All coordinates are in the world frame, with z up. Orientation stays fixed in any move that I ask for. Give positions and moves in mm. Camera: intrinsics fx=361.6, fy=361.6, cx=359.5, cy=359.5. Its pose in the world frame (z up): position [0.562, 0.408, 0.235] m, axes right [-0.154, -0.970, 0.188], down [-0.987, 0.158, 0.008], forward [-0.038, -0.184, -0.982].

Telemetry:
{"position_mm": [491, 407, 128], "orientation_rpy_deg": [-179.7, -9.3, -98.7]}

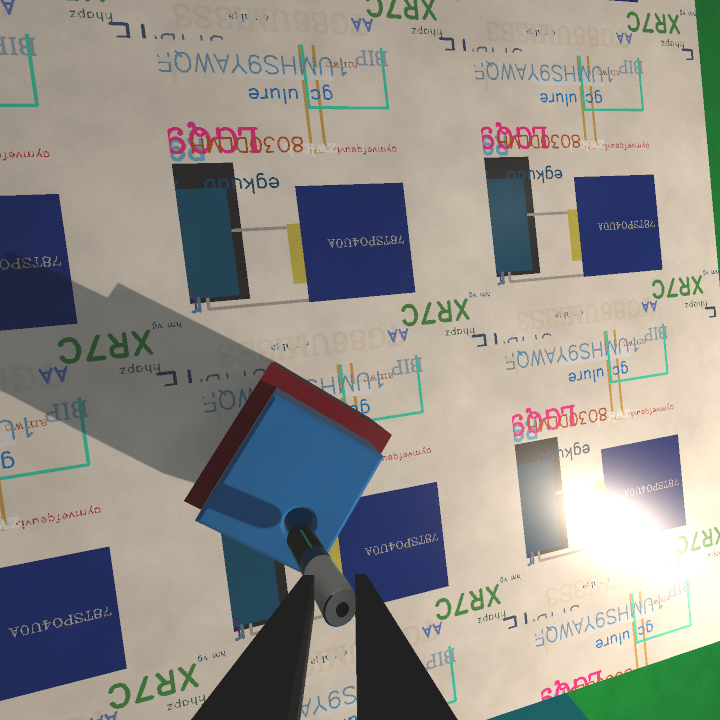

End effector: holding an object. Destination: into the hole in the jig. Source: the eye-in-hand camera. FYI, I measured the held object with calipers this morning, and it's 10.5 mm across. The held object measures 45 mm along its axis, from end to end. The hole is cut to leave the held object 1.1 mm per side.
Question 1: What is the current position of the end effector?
[491, 407, 128]

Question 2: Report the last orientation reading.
[-179.7, -9.3, -98.7]

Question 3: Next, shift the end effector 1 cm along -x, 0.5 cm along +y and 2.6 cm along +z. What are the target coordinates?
[481, 412, 154]
